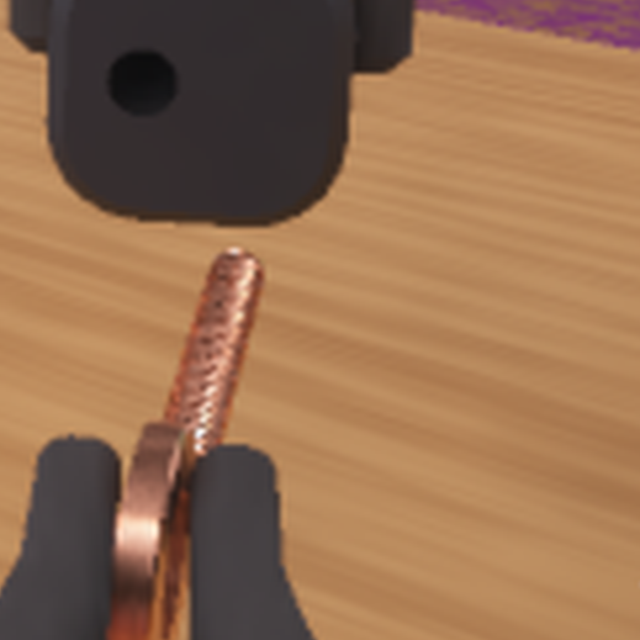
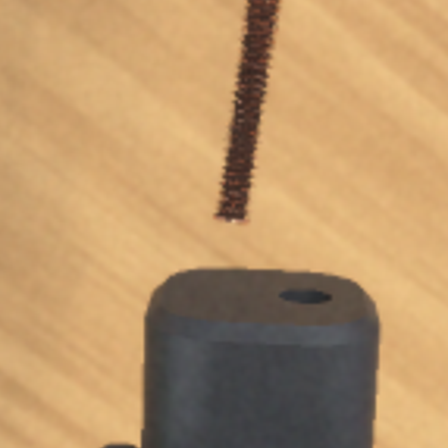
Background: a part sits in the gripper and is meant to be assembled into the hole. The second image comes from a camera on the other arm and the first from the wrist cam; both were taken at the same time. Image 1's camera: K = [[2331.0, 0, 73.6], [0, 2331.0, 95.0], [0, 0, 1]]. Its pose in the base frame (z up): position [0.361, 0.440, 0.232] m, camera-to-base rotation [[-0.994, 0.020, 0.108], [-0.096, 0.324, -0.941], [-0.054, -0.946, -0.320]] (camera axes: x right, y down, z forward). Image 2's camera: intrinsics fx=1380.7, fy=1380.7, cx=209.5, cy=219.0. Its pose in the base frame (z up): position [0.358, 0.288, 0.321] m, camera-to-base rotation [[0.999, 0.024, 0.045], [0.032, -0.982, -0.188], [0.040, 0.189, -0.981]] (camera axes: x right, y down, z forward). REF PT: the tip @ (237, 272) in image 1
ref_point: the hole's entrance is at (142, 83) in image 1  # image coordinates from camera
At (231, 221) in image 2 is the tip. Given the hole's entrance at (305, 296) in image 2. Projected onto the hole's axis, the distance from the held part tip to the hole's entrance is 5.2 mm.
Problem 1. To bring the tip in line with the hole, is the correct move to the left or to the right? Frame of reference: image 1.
left
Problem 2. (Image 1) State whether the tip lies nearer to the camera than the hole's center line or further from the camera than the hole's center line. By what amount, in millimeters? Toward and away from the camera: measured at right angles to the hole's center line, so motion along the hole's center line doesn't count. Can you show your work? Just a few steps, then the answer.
Image 1: tip at (237, 272), hole at (142, 83)
Image 2: tip at (231, 221), hole at (305, 296)
Let g be the gap along the axis, d the offset away from image 1's camera, and s the offset to the right in image 1
s ≈ 10.5 mm
In image 1 it looks 13.9 mm out along the axis: 0.3 g + 0.95 d - 0.08 s = 13.9
In image 2 it looks 8.8 mm out along the axis: 0.96 g + 0.27 d + 0.02 s = 8.8
Solving: g = 5.0 mm, d = 13.9 mm
=> 13.9 mm further
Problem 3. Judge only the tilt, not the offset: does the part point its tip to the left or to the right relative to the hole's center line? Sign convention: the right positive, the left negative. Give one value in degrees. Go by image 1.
+5
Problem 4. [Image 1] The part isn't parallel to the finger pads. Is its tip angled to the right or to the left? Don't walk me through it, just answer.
right
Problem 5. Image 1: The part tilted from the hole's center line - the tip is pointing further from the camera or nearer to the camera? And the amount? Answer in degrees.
10 degrees nearer
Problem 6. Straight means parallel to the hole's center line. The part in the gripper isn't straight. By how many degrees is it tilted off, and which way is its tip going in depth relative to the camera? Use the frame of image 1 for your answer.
10°, tip toward the camera
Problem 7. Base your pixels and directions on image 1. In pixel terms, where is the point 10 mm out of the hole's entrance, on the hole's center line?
(134, 118)
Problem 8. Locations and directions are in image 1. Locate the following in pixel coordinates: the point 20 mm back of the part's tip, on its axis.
(200, 400)
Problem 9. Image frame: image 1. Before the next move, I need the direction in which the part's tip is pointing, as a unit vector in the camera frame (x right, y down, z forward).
[0.21, -0.43, 0.88]
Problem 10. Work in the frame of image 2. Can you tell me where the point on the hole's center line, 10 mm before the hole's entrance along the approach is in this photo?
(309, 211)
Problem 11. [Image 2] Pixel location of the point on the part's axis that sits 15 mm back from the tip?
(248, 102)
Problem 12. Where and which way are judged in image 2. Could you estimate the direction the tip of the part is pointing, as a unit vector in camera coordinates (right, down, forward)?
[-0.15, 0.99, 0.06]
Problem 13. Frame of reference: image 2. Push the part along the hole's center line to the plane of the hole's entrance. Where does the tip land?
(229, 261)
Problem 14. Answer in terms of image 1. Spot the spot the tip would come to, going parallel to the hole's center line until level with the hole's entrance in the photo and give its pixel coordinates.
(239, 250)
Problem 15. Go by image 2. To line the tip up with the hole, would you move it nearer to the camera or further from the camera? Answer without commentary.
nearer
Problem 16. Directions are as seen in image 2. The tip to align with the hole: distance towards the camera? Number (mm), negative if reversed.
+14.8
